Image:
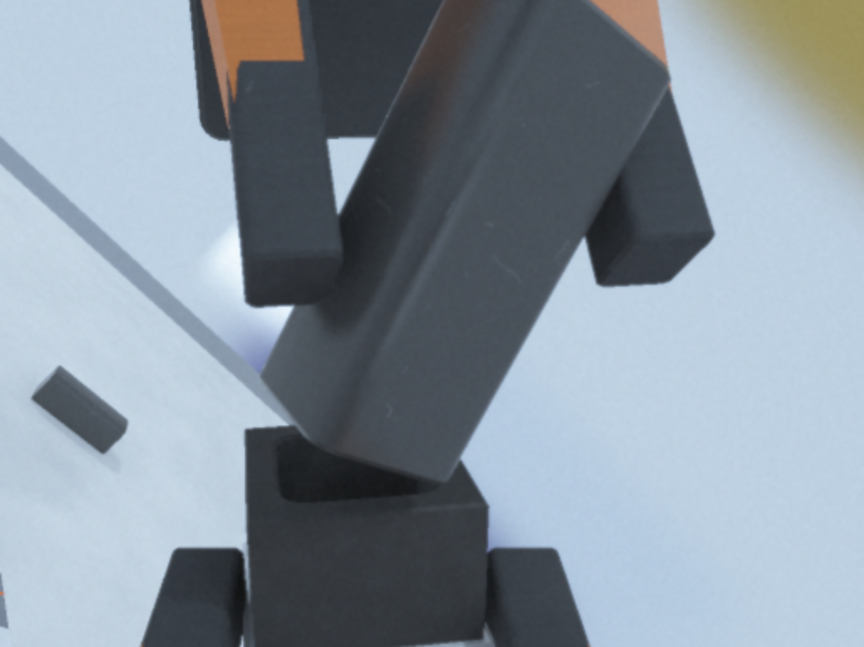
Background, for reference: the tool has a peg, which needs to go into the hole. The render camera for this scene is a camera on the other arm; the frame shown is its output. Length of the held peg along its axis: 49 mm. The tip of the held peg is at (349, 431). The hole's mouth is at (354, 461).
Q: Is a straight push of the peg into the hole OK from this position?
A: Not yet. Swing the peg's tail end 28 deg left and 7 deg closer to the camera, pivoting on its tip. Twist it 19 deg clockwise, as seen from its tail end. Shift the peg 11.1 mm farther from the camera. Then push it straight in.

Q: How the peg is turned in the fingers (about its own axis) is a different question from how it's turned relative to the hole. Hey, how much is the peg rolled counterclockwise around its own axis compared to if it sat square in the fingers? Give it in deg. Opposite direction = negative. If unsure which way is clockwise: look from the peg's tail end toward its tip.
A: 17
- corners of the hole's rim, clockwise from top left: (274, 436), (414, 426), (446, 489), (280, 503)
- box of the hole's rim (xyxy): [274, 426, 446, 503]
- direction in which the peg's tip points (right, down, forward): [-0.45, 0.87, 0.20]
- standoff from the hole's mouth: 9.1 mm
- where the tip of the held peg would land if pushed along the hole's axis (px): (351, 501)
